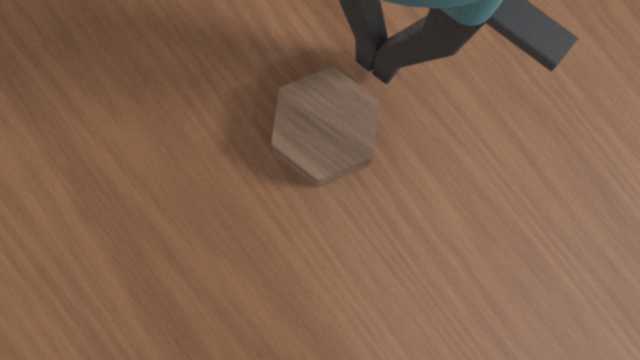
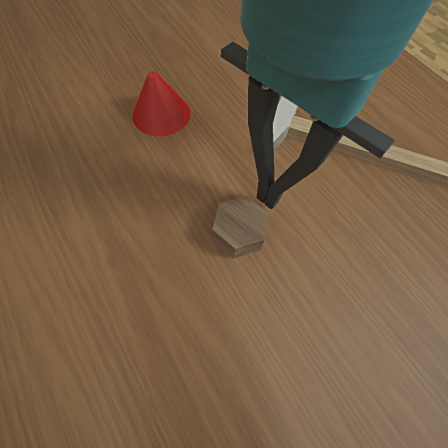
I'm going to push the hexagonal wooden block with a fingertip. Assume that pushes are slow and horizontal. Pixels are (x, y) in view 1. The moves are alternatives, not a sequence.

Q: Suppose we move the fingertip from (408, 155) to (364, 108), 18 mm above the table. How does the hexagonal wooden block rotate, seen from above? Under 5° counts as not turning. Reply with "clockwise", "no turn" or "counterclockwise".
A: counterclockwise

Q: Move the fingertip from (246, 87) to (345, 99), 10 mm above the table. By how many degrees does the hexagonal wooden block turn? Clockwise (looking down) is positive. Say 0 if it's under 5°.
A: 54

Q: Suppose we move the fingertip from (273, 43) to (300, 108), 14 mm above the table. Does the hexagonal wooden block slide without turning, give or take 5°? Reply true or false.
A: false

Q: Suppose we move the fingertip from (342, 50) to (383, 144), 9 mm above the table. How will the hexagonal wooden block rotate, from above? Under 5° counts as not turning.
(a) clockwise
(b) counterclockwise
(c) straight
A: a

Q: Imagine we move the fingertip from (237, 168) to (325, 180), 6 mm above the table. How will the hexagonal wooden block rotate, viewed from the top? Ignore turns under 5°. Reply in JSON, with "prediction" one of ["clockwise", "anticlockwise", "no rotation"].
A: {"prediction": "anticlockwise"}

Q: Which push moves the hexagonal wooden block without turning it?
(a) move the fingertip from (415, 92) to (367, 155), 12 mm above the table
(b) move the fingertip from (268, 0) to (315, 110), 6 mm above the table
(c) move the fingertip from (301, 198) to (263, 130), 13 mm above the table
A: (b)

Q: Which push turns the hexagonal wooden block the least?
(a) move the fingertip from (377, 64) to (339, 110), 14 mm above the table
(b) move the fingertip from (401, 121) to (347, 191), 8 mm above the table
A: (a)
